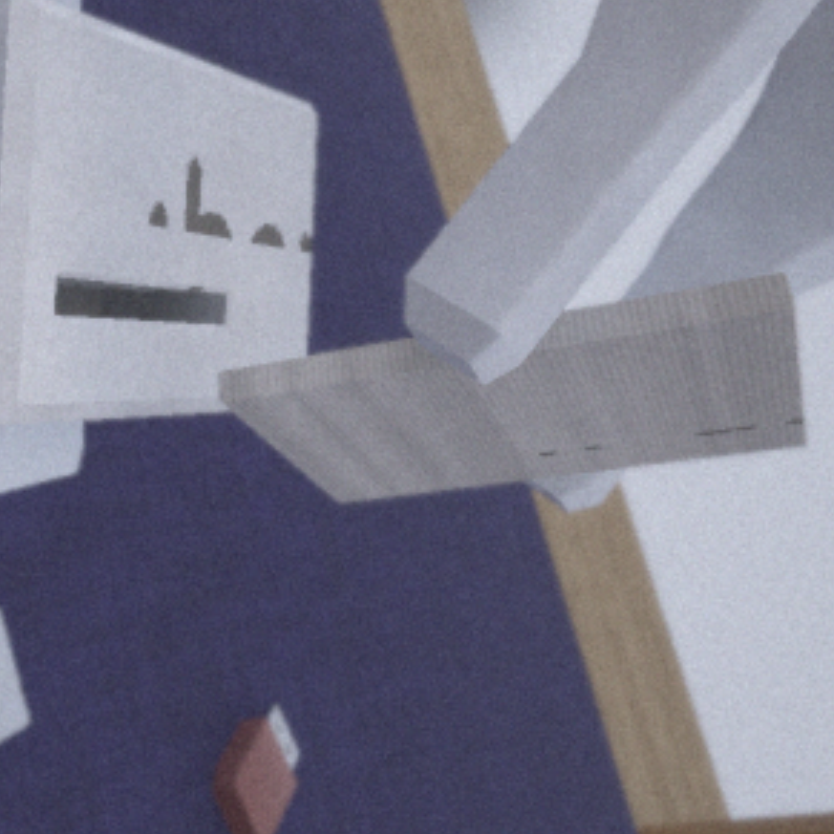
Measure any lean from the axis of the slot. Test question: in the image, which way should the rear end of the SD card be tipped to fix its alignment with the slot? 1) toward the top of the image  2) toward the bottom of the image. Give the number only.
2

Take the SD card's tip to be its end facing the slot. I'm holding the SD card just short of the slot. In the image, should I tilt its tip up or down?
Up

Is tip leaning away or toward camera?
toward

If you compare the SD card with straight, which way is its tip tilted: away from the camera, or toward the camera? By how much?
Toward the camera, 8 degrees

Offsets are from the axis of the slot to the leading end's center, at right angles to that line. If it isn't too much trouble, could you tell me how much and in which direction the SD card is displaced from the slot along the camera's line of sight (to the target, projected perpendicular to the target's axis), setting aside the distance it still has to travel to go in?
2.1 mm away from the camera

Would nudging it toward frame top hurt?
No
